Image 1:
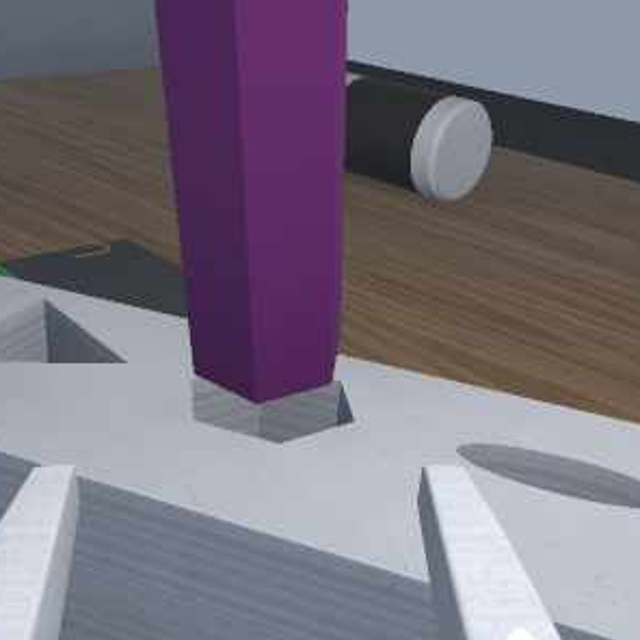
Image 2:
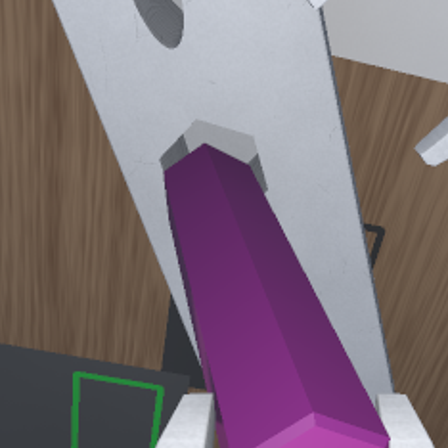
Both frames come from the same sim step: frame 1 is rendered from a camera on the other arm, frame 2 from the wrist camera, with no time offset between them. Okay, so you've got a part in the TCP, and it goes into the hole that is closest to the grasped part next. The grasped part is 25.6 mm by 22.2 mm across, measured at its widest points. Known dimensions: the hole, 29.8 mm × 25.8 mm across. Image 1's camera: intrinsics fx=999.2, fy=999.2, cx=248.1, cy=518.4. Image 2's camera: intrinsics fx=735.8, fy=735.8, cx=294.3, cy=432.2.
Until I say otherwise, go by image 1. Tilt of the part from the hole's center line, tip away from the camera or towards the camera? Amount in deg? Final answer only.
away, 12°
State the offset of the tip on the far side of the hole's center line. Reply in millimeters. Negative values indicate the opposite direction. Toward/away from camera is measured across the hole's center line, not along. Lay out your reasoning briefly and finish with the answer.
Image 1: tip at (268, 360), hole at (270, 400)
Image 2: tip at (208, 191), hole at (214, 174)
Let g be the gap along the axis, d the offset away from image 1's camera, and s the offset to the right in image 1
s ≈ -0.7 mm
In image 1 it looks 6.4 mm out along the axis: 0.9 g + 0.44 d = 6.4
In image 2 it looks -0.8 mm across the axis (right is positive): -0.62 d - 0.79 s = -0.8
Solving: g = 6.0 mm, d = 2.2 mm
So: 2.2
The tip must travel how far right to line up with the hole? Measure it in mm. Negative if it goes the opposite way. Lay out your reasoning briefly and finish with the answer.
Tip at (268, 360), hole at (270, 400)
Gap along the axis ≈ 6.1 mm
Pushed straight in, it lands at (266, 394)
Its miss has a component of 4.3 px left
Scale that way ≈ 6.03 px/mm
Offset = 4.3 / 6.03 = 0.7 mm
So: 0.7
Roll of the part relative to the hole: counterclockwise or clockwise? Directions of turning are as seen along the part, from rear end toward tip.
clockwise
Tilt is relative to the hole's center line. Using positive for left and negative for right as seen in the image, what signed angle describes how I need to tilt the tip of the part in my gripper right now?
5°
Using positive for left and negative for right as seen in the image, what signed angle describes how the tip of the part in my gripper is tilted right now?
-5°
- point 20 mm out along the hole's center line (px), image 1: (277, 283)
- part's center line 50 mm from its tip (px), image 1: (255, 42)
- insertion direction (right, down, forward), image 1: [-0.04, 0.84, 0.55]
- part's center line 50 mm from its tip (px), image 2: (238, 276)
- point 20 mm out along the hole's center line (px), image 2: (207, 208)
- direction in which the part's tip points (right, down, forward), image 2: [-0.22, -0.61, 0.76]
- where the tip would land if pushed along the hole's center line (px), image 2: (210, 181)
